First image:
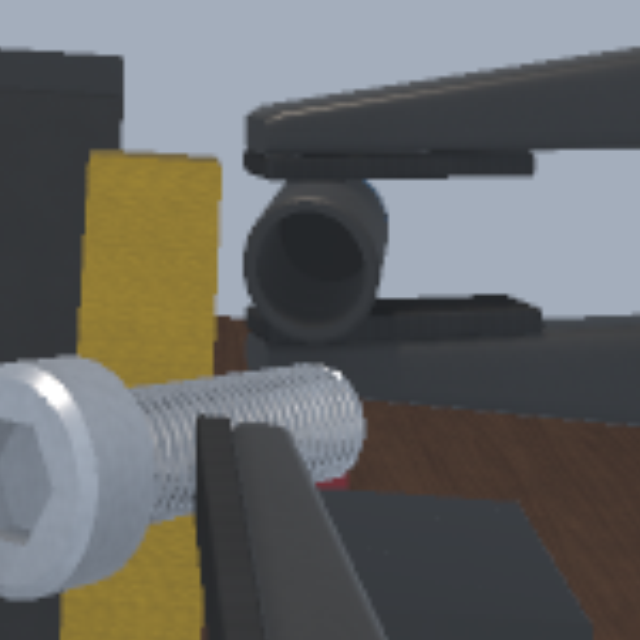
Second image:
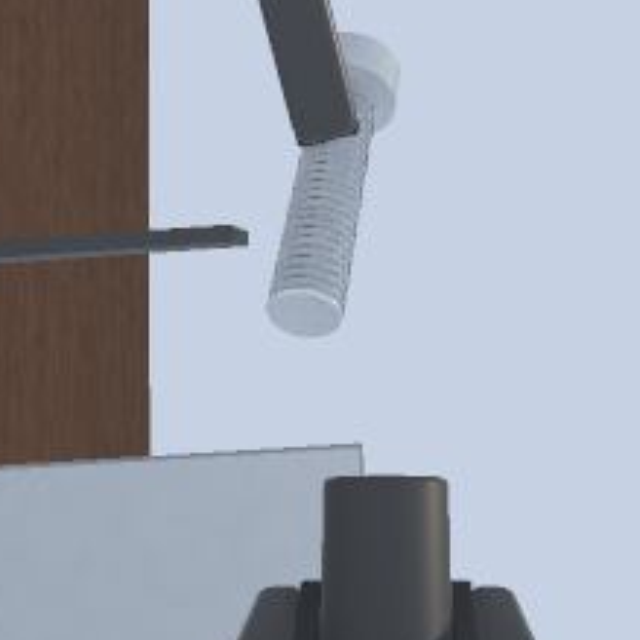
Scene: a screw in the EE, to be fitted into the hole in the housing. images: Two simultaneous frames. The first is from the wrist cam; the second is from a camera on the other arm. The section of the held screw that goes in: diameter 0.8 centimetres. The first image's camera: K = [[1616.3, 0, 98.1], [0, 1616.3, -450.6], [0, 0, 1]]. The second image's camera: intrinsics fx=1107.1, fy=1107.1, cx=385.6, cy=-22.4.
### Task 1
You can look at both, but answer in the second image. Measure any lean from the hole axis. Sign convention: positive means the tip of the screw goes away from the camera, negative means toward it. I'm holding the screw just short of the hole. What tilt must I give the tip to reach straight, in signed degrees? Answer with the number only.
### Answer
25.4

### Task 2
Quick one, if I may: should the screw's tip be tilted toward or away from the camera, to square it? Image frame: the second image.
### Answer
Away

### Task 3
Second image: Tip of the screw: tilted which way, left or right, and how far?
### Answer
6.8° to the left

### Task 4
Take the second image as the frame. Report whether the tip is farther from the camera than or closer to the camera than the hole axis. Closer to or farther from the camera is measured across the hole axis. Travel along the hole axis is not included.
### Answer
Closer

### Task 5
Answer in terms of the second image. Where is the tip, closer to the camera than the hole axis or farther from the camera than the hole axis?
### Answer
Closer
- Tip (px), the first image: (321, 420)
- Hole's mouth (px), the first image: (310, 269)
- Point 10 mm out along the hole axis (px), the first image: (300, 291)
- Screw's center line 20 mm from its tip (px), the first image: (173, 448)
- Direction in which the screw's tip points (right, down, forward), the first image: [0.60, 0.30, 0.74]
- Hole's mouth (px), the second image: (386, 478)
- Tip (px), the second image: (304, 315)
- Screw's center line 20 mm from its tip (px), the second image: (332, 167)
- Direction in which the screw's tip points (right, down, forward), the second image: [-0.10, 0.60, -0.79]
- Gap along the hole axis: 15 mm
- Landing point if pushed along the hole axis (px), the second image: (298, 477)
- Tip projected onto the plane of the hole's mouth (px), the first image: (333, 374)
